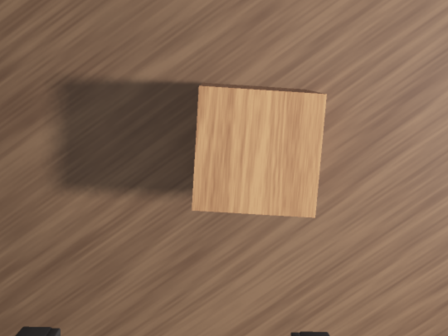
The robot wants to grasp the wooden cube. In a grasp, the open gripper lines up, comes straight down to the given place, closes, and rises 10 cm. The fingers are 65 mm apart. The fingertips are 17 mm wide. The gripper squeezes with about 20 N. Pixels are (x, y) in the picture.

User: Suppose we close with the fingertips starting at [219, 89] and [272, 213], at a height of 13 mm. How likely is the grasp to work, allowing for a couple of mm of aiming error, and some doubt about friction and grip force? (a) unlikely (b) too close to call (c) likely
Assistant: a
